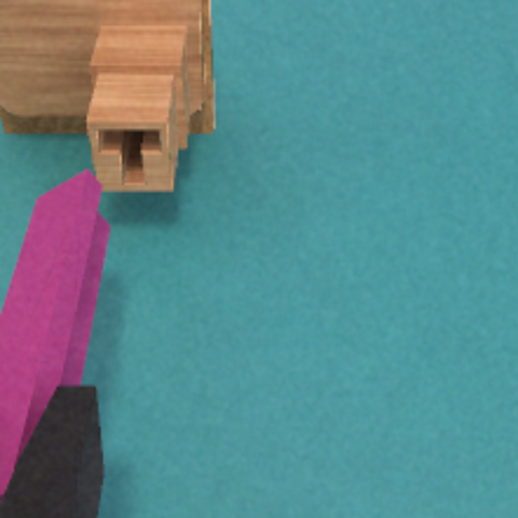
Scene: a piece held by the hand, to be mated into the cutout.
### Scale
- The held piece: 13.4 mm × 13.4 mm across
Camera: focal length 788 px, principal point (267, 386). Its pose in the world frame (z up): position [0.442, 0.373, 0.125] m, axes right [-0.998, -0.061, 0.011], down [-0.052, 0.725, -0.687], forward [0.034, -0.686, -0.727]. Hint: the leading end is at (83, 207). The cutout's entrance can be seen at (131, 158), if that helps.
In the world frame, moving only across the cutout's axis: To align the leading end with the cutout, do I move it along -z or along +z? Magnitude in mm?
6.1 mm -z
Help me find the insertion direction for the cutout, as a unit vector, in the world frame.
[0.08, -1.00, 0.00]
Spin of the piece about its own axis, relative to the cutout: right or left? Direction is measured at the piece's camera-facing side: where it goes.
left
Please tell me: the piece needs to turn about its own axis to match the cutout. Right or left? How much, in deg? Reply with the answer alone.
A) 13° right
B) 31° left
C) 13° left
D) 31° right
D
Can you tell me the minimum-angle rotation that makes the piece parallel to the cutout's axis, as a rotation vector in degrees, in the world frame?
[0, 0, 0]
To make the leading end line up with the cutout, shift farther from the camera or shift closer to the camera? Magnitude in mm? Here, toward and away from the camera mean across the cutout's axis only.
3.9 mm farther
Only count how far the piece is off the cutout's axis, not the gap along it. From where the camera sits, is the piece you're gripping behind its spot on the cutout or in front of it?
In front
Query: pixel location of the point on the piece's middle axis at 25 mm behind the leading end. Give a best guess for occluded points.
(65, 283)
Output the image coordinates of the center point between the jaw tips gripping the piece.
(18, 432)
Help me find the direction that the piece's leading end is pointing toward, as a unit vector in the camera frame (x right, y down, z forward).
[-0.02, -0.73, 0.69]
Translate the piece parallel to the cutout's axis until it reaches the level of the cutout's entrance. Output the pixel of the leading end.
(100, 134)
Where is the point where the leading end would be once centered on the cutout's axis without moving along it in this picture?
(118, 231)
